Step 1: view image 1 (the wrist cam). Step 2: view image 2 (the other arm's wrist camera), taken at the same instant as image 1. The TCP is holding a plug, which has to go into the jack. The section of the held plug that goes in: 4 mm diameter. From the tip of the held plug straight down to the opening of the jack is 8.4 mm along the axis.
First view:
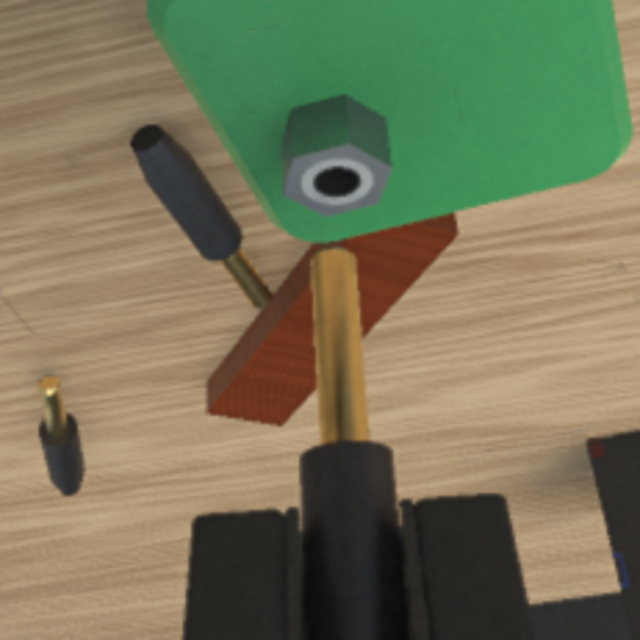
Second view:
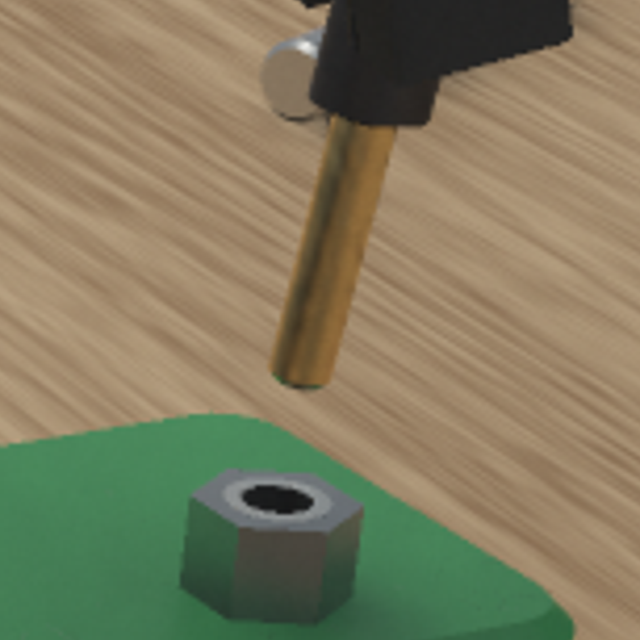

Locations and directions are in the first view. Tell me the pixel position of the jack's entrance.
(337, 181)
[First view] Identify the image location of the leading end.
(332, 254)
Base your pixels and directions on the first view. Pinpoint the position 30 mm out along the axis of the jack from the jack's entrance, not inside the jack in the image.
(360, 489)
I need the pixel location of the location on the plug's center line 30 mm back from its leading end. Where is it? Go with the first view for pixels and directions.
(356, 621)
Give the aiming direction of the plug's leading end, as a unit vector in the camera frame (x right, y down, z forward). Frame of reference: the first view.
[-0.06, -0.81, 0.58]
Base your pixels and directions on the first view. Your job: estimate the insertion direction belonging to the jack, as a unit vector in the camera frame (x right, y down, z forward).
[-0.06, -0.73, 0.68]
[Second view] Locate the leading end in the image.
(297, 382)
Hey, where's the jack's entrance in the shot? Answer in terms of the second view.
(277, 500)
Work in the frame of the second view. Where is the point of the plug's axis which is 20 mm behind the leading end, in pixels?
(376, 76)
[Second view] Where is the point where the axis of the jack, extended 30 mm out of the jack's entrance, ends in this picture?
(335, 44)
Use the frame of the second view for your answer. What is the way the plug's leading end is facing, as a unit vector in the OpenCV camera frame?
[-0.14, 0.89, 0.43]
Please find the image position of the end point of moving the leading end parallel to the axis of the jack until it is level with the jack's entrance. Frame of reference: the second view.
(281, 505)
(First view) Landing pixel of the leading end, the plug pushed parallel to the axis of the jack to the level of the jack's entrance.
(327, 182)
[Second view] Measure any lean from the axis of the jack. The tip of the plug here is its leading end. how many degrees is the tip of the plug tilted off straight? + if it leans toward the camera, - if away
+3°
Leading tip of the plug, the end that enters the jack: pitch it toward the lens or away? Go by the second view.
Away
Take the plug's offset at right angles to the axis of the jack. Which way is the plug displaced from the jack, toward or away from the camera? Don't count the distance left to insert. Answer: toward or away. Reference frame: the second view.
toward
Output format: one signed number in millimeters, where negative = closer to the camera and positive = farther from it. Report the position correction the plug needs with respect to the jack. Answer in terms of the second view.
0.8
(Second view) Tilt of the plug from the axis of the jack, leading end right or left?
Left
